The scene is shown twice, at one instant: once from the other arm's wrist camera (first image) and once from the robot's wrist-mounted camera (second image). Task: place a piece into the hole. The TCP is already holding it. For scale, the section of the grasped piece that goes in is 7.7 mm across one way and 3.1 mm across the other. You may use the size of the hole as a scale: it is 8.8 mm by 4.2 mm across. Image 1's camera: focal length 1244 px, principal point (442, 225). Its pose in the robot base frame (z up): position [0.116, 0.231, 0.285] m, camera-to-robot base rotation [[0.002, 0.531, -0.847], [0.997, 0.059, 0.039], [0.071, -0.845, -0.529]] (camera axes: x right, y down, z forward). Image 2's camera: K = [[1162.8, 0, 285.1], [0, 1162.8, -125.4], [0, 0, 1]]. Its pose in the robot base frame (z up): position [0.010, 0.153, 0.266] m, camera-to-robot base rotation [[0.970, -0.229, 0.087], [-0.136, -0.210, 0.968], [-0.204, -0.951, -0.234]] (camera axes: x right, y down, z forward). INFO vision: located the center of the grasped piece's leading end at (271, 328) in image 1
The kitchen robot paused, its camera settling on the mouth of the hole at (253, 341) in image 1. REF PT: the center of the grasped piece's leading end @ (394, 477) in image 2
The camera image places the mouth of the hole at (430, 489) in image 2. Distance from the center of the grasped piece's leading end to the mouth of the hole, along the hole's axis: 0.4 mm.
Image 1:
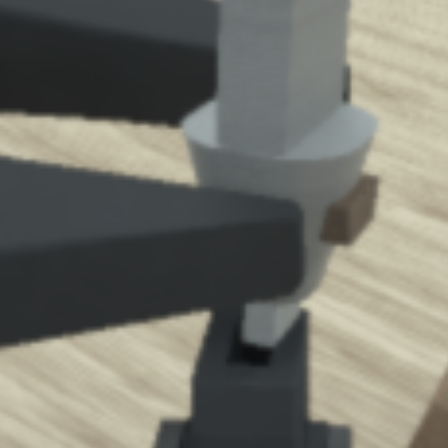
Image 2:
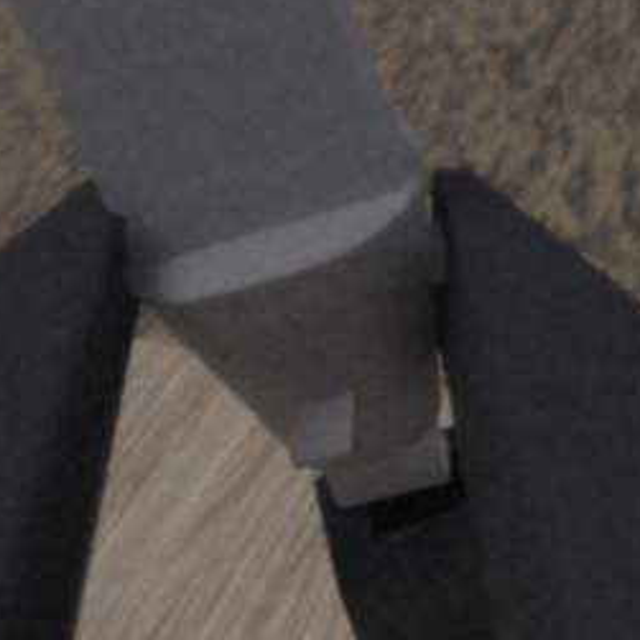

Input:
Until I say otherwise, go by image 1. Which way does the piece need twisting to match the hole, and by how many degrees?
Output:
Counterclockwise, 14°

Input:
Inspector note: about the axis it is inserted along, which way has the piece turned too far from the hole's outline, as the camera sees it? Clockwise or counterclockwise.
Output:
clockwise

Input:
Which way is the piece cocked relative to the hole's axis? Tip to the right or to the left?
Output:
left

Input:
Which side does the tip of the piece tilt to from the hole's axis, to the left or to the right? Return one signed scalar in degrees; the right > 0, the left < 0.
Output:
-3

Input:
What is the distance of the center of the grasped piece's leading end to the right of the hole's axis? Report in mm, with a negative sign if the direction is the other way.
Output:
1.9

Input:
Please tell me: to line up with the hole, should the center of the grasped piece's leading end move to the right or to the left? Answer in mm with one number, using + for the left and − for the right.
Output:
1.9

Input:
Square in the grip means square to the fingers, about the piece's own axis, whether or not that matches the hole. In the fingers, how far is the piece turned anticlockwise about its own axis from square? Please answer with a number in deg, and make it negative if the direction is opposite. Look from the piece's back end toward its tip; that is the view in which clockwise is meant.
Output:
-6

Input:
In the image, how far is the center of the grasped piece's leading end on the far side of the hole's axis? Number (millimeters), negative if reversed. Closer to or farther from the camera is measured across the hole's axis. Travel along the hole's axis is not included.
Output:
1.7

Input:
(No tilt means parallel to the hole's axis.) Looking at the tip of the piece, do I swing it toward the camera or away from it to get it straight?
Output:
Away
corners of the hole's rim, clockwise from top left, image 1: (238, 318), (279, 319), (269, 366), (225, 364)
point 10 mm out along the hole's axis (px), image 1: (251, 252)
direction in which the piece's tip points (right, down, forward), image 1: [-0.10, 0.92, 0.38]
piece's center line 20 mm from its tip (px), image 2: (284, 225)
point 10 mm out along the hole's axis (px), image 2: (388, 366)
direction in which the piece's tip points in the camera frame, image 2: [0.37, 0.90, 0.22]
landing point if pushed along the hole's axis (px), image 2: (396, 482)
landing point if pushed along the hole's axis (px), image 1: (272, 331)
